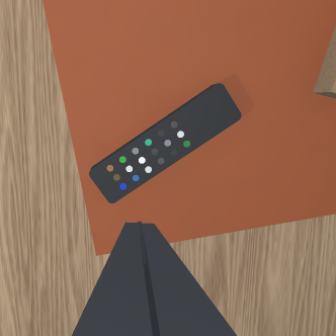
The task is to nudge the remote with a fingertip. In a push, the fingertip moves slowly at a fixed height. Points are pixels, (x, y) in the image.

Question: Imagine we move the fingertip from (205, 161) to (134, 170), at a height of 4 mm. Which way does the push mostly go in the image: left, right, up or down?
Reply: left

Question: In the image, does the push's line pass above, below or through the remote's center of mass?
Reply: Below it

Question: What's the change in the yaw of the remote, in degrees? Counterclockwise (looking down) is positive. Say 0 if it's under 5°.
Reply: -13
